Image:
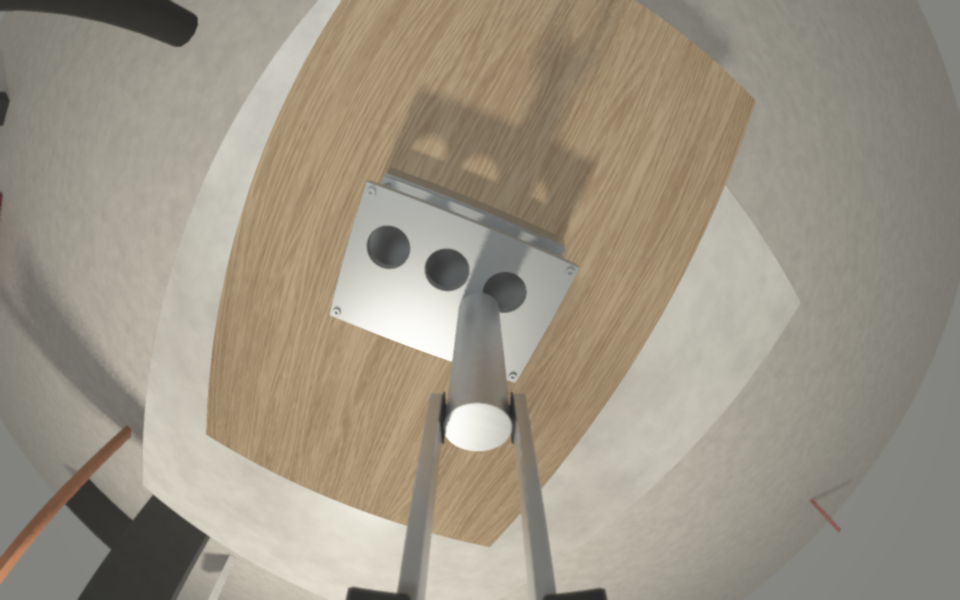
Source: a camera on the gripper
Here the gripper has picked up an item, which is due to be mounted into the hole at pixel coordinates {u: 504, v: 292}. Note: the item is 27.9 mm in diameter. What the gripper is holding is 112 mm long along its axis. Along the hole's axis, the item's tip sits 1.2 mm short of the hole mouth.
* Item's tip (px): [478, 311]
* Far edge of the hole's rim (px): [505, 312]
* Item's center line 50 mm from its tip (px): [478, 350]
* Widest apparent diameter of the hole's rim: 44 px
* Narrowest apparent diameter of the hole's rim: 41 px
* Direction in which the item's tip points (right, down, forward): [0.00, -0.40, 0.92]
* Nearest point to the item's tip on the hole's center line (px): [504, 293]
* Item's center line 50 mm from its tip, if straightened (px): [478, 350]
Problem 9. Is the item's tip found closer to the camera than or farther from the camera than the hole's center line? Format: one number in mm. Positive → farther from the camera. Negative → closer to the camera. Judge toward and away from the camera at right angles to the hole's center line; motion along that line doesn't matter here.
11.6
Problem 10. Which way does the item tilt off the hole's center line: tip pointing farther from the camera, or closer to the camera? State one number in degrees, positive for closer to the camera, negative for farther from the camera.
0
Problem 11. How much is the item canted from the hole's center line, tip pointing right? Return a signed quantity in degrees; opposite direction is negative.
0
